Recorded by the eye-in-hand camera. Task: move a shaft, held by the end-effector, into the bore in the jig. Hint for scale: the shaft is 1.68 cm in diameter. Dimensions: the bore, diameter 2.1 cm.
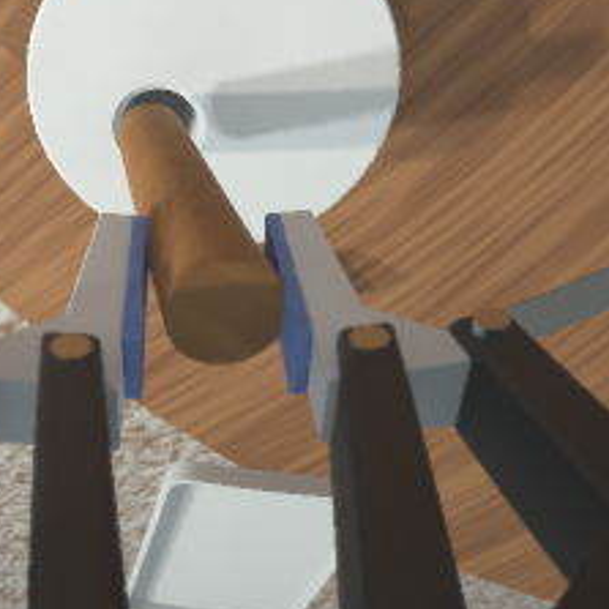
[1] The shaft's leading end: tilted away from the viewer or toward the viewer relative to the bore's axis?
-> away
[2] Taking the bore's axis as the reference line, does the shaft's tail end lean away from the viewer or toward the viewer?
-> toward
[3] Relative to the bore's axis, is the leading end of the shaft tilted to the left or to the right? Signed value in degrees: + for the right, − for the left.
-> -7.6
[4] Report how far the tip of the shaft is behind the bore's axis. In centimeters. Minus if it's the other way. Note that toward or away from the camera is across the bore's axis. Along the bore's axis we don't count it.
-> -0.18
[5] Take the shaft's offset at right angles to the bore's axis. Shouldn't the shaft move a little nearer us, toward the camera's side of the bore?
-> No
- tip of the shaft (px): [150, 135]
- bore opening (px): [159, 127]
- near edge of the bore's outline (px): [161, 90]
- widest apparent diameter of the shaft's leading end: 67 px
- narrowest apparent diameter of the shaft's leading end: 62 px
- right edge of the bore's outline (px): [198, 130]
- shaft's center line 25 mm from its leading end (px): [163, 166]
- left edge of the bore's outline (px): [119, 124]
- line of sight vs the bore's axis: 19.5°
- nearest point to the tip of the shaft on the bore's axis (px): [158, 142]
